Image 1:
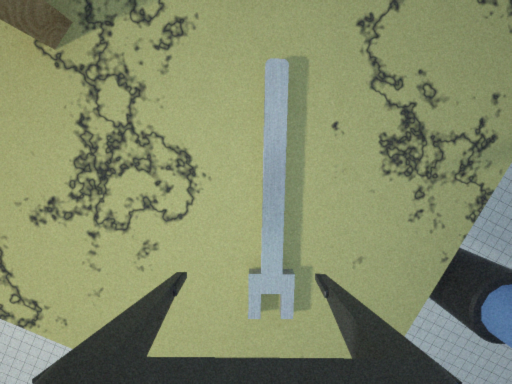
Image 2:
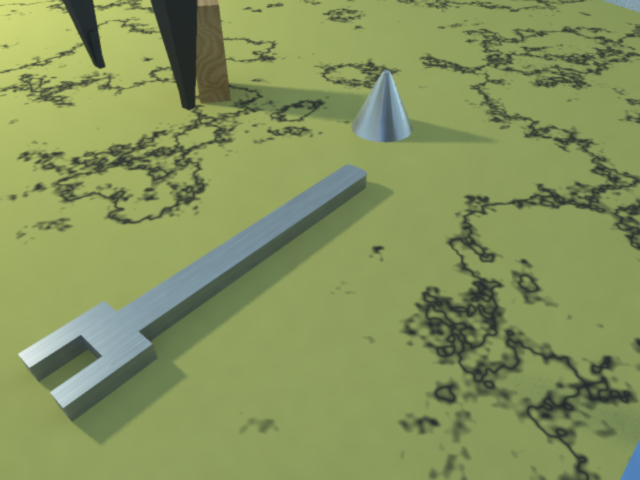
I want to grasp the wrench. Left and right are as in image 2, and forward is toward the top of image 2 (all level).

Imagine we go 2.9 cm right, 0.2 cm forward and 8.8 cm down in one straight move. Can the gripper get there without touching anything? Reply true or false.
true
